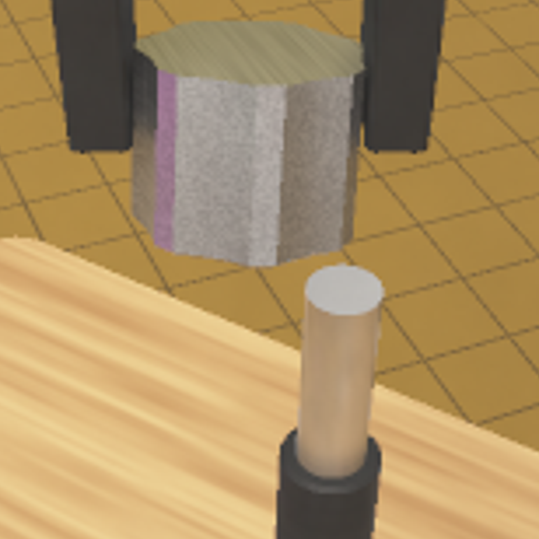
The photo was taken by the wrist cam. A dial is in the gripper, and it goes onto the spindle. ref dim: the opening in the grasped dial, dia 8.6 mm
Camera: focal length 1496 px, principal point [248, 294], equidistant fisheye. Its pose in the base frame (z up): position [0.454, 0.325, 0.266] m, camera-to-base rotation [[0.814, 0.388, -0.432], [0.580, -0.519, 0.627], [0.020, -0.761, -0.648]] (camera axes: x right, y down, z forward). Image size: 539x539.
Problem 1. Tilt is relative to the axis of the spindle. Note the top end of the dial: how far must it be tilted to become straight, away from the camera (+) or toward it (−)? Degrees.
-15°
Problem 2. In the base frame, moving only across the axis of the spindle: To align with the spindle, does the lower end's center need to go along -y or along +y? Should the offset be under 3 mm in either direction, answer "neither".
+y
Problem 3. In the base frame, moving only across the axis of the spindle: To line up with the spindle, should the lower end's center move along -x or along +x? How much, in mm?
+x, 5.6 mm
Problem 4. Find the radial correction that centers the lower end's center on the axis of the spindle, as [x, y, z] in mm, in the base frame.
[5.6, 10.8, 0.0]
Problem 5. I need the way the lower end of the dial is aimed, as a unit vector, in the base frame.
[0.13, -0.22, -0.97]
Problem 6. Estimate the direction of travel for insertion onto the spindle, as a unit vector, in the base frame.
[0.00, 0.00, -1.00]
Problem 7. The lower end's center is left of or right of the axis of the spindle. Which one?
Left
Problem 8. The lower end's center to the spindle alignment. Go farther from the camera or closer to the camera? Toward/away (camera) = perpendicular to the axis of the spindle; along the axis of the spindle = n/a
Farther
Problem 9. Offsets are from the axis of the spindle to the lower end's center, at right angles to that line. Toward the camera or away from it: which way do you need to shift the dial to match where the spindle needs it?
Away
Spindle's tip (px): [344, 289]
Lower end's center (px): [245, 220]
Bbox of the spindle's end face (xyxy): [305, 265, 383, 315]
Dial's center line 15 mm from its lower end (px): [252, 74]
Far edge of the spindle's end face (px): [344, 265]
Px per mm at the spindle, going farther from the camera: 6.1
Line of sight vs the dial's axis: 67°
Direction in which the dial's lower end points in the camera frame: [-0.04, 0.90, 0.43]
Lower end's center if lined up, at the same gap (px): [352, 189]
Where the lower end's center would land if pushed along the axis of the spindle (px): [242, 322]
